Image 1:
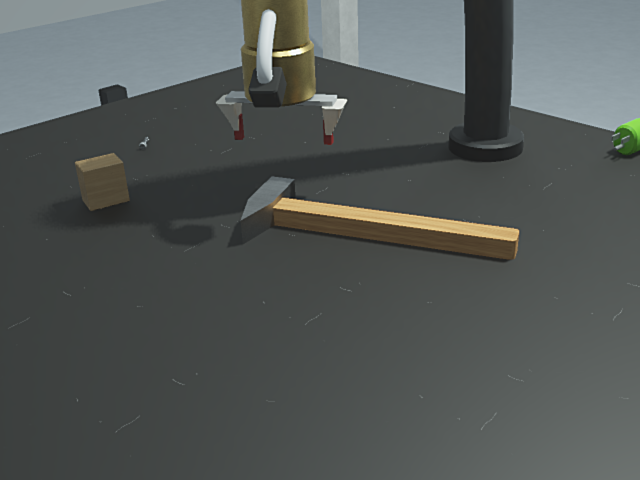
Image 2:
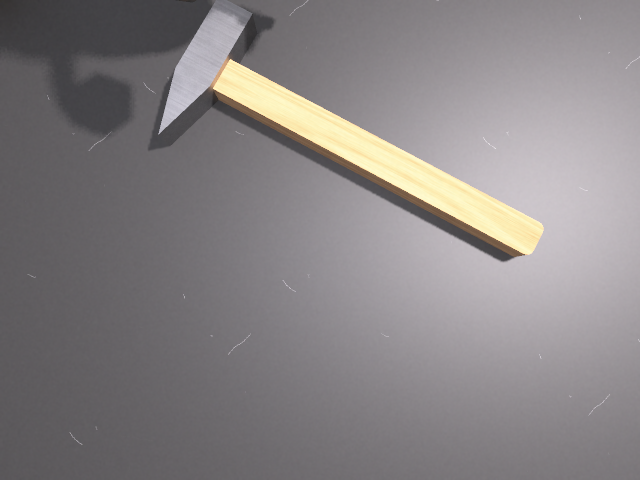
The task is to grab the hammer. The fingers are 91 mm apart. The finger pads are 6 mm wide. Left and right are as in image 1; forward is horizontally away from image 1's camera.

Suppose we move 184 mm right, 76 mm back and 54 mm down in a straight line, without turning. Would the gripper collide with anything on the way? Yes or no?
No
